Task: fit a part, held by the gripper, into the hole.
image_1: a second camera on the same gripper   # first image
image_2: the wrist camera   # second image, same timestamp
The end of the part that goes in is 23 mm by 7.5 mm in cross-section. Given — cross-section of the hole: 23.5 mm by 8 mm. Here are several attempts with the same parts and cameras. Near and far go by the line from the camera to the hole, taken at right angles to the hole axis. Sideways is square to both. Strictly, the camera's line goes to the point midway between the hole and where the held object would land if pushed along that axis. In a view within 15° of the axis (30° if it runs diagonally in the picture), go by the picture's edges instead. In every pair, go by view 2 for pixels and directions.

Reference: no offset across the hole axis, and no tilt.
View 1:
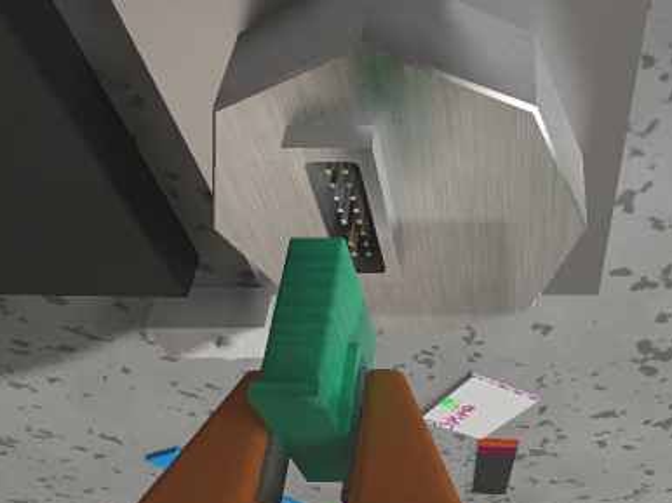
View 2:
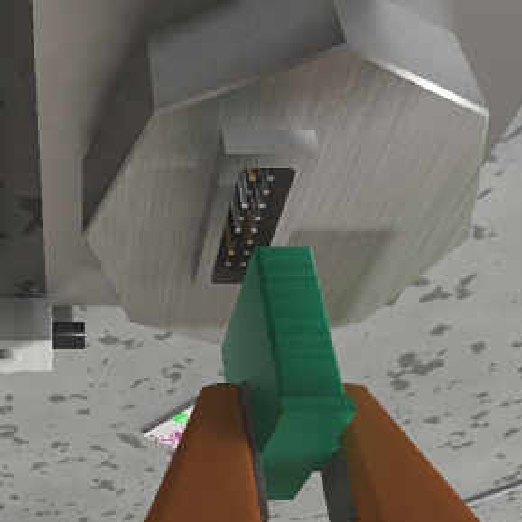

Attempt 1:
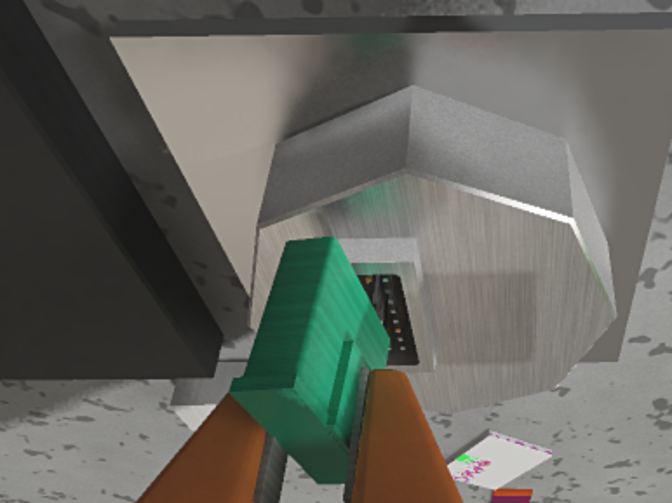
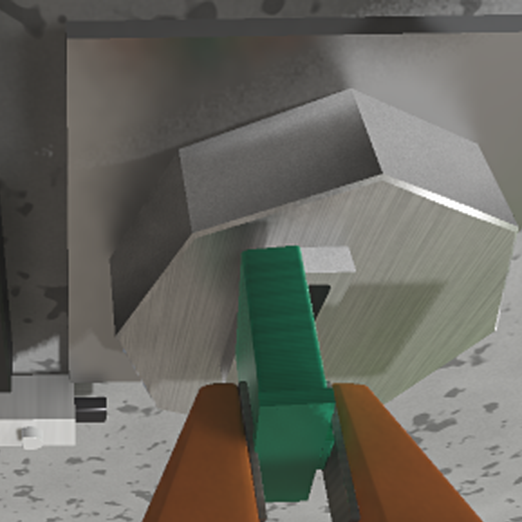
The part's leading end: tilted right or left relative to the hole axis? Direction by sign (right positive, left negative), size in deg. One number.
3

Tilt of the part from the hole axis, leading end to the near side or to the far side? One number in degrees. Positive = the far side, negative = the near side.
3

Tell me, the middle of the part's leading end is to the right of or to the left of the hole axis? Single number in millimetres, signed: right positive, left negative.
-1.5

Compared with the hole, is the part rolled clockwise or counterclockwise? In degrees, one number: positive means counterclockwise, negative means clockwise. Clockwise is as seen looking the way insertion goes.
10

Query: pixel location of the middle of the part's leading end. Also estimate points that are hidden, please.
(264, 306)

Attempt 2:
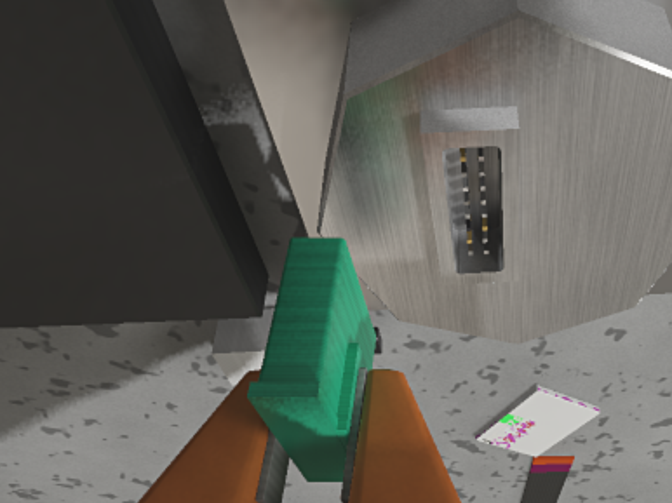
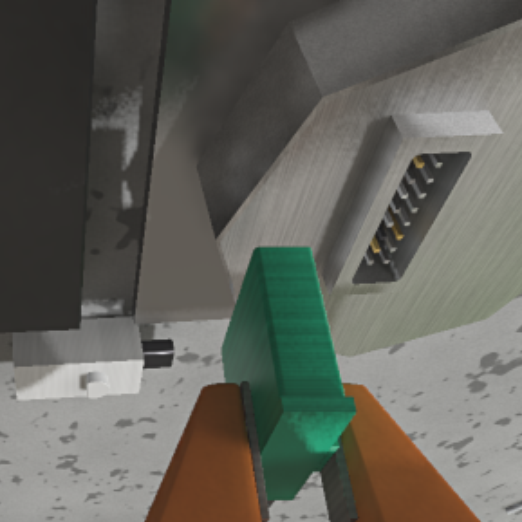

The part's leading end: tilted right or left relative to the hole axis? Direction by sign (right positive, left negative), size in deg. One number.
5

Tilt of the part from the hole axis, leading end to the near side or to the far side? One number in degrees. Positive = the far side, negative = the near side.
0

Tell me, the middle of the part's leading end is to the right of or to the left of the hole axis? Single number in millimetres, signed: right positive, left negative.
-21.2

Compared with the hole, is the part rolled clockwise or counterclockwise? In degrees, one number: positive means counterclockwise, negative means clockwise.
0

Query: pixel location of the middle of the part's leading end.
(261, 302)

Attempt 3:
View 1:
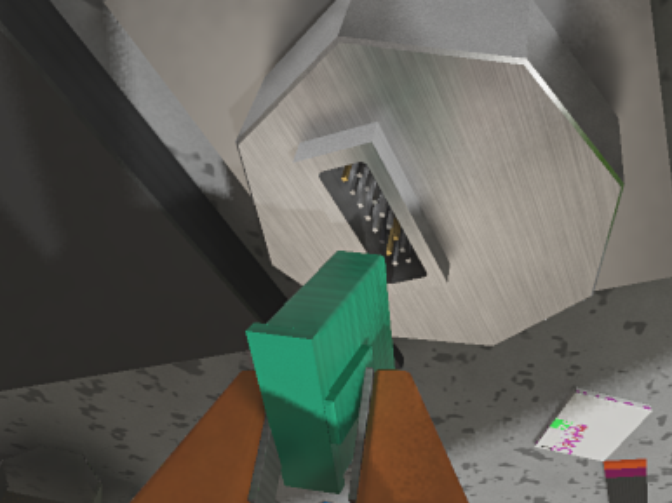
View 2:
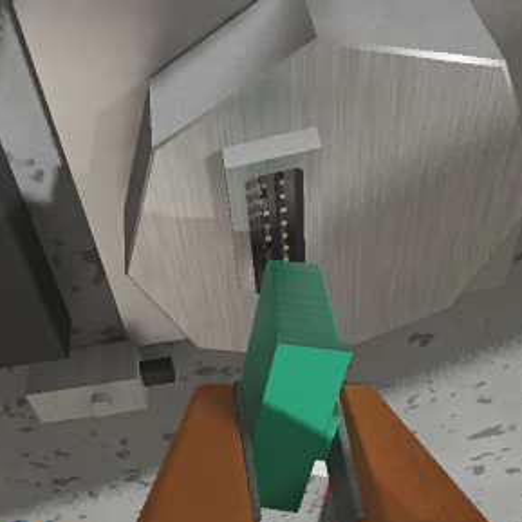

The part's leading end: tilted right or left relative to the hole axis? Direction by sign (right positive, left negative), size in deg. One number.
1

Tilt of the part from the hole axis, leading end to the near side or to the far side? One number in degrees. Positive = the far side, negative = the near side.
20

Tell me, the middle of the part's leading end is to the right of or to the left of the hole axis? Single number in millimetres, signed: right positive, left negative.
-2.6

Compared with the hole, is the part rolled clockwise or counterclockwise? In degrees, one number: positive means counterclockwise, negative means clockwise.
-17

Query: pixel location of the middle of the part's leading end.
(276, 333)

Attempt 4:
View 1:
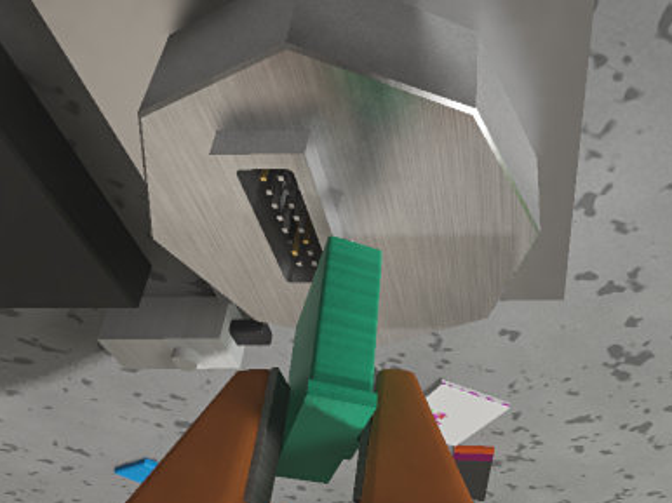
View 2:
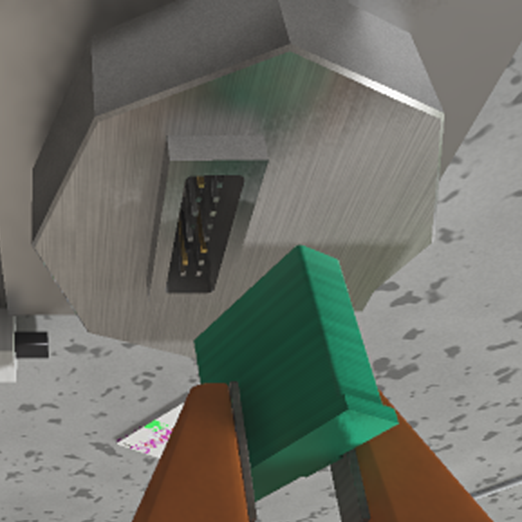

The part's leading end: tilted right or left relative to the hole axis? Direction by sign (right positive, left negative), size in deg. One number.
-1

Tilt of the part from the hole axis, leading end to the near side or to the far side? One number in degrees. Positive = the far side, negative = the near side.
-1

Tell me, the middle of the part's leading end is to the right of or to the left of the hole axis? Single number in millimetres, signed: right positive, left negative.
6.7

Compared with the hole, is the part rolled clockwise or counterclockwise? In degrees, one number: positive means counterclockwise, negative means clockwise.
-27

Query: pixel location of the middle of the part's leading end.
(260, 302)
